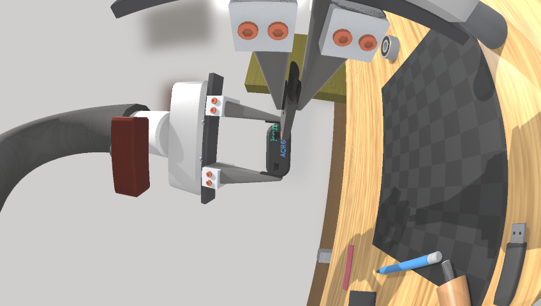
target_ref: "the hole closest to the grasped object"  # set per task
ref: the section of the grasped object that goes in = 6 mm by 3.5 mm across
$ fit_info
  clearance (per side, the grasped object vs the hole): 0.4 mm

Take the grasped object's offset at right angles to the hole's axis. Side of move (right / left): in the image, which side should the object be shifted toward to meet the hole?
Left
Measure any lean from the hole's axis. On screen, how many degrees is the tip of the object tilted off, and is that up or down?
28°, down
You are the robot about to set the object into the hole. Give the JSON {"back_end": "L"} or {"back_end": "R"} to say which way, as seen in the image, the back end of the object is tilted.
{"back_end": "R"}
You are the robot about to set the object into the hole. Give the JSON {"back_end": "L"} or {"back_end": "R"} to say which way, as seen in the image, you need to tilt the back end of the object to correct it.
{"back_end": "L"}
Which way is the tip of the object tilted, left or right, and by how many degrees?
Left, 2 degrees
